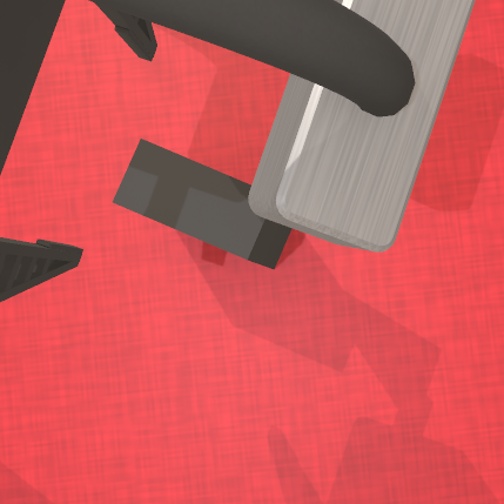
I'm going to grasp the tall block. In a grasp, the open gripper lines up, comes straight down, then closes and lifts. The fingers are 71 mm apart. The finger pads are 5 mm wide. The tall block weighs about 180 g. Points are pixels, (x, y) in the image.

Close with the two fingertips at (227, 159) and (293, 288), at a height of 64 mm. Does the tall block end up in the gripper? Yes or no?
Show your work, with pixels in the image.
Way in: clear.
The fingers overlap it by 43 mm from their tips.
They meet a corner or a slope.
That's too steep for friction to hold.
Answer: No
